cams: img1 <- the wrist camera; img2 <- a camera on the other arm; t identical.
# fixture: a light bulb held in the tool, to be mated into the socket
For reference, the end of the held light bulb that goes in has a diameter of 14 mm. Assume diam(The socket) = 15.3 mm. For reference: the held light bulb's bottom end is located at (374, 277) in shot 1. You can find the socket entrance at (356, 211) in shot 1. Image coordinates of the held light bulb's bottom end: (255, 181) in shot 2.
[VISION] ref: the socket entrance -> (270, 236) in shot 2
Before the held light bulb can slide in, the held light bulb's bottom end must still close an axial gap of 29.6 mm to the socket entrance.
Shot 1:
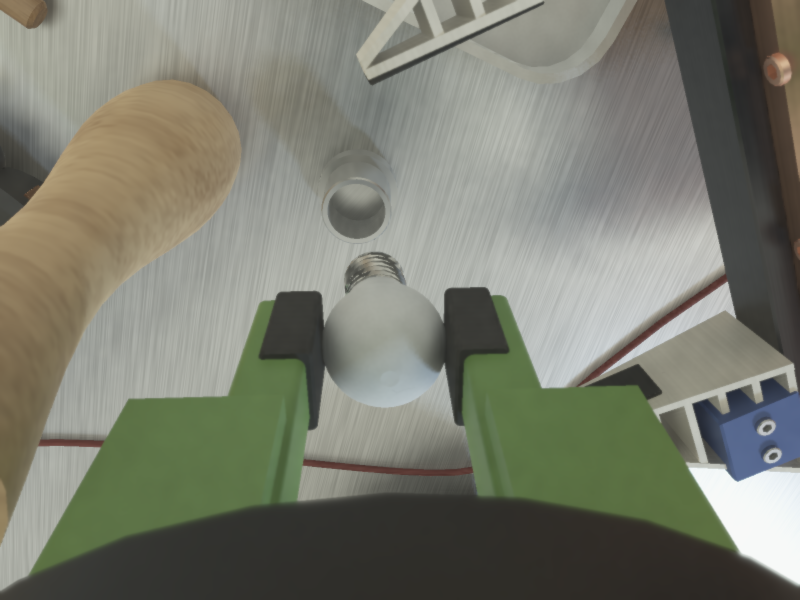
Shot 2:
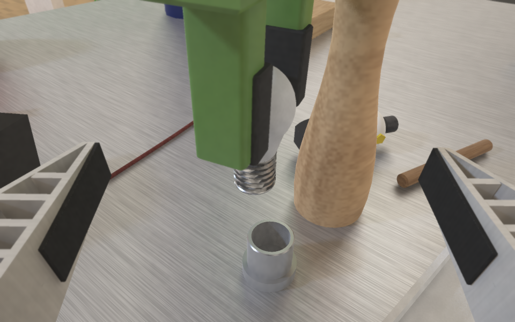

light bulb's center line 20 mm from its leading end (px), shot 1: (380, 320)
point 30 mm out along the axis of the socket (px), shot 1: (353, 258)
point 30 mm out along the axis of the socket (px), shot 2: (274, 176)
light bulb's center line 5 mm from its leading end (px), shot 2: (254, 169)
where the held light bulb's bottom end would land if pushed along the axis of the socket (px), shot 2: (254, 240)
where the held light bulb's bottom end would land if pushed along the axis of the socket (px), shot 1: (374, 229)
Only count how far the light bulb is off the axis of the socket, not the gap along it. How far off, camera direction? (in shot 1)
4.8 mm too far from the camera.
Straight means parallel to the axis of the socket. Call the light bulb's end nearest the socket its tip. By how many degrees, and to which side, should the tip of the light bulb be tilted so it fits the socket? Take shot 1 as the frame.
4° to the right
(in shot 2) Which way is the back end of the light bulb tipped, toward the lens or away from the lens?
Toward the lens
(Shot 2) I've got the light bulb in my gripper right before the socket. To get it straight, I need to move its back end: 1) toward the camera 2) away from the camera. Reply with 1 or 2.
2
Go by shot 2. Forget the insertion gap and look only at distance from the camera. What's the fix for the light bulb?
Move it away from the camera.
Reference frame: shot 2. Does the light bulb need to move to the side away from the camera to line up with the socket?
Yes
